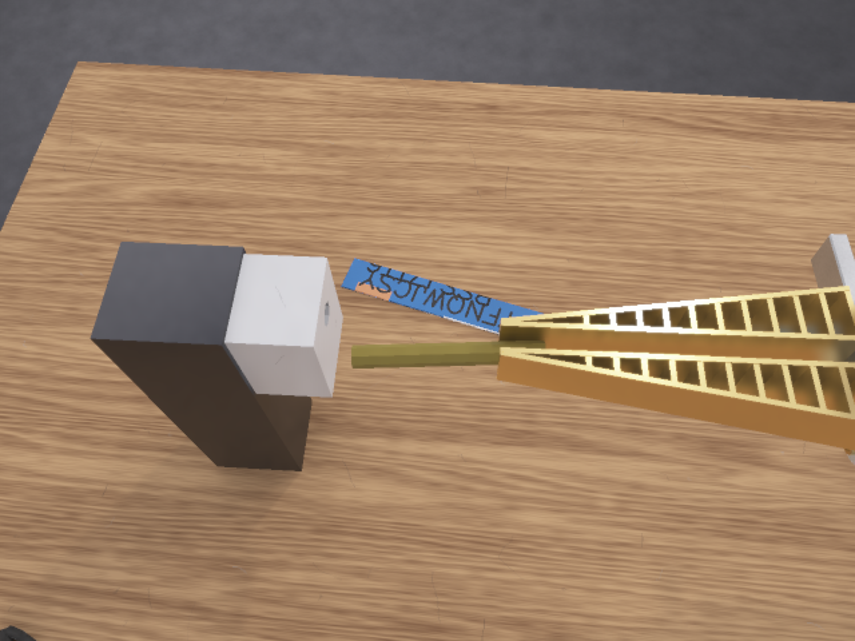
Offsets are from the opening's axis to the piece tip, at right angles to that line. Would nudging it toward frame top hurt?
No
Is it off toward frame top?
No
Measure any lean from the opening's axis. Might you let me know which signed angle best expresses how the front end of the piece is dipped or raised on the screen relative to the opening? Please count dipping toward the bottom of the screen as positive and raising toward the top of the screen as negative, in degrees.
+4°
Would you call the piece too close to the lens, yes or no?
Yes
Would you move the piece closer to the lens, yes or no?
No
